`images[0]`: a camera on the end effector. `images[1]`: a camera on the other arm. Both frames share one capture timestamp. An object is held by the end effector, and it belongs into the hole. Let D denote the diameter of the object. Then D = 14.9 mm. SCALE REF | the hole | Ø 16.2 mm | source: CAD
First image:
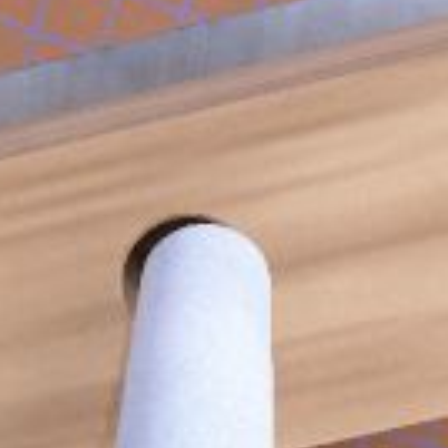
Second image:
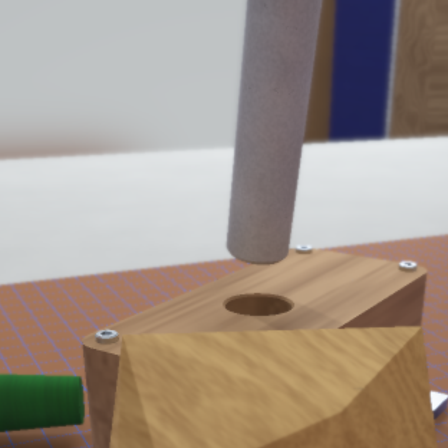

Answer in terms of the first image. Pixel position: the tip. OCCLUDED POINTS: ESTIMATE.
x=205, y=282

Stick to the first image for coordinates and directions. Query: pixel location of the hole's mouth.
x=187, y=284

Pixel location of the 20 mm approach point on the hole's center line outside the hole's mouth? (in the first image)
x=189, y=321

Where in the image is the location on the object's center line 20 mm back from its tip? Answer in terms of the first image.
x=200, y=354

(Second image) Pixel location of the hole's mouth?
x=258, y=304

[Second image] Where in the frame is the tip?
x=257, y=252

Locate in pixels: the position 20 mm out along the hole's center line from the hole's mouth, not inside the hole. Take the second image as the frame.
x=259, y=219

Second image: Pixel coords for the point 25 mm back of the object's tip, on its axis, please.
x=268, y=145

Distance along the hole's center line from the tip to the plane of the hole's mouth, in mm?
11.6 mm

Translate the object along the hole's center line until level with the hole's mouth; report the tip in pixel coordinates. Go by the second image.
x=256, y=299

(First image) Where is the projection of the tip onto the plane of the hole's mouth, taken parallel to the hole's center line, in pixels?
x=203, y=263

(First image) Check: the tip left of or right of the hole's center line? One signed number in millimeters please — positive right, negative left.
1.9

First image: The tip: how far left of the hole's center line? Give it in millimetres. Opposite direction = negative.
-1.9

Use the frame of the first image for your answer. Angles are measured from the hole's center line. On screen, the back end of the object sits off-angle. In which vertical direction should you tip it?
Up

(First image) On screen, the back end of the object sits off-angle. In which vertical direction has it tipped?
Down

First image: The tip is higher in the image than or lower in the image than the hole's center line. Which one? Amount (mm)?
2.6 mm higher

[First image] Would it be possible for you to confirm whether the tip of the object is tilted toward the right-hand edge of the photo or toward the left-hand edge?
It is tilted toward the right-hand edge.

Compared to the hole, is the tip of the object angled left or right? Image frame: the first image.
Right.
